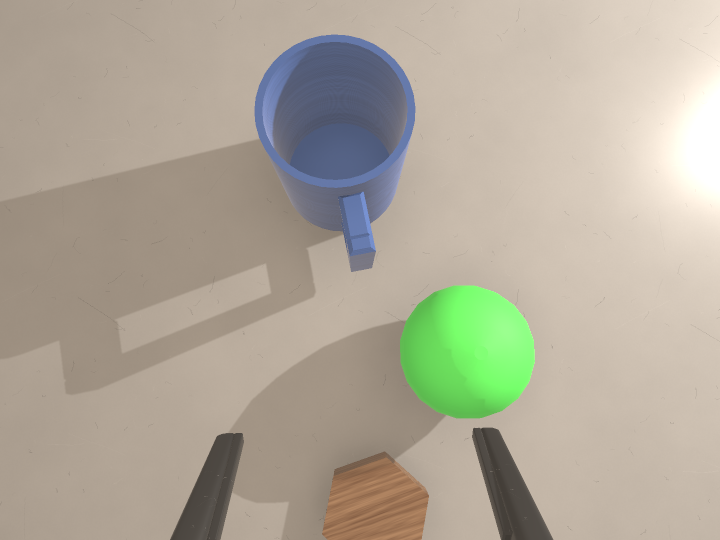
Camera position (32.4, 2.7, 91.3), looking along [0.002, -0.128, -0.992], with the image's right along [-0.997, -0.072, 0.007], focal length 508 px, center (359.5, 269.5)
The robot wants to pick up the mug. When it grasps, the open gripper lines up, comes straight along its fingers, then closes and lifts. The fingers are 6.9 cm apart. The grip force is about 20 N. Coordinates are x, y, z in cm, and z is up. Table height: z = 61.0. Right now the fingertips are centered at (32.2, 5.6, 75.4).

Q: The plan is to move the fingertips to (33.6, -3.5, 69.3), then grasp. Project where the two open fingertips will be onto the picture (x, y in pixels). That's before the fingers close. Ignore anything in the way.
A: (262, 194) and (418, 191)

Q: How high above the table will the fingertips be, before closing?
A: 8.3 cm

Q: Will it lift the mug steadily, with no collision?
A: No

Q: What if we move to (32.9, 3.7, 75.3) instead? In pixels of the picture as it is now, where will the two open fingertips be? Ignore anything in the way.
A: (227, 368) and (450, 363)

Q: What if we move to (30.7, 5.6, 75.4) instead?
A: (291, 440) and (520, 435)
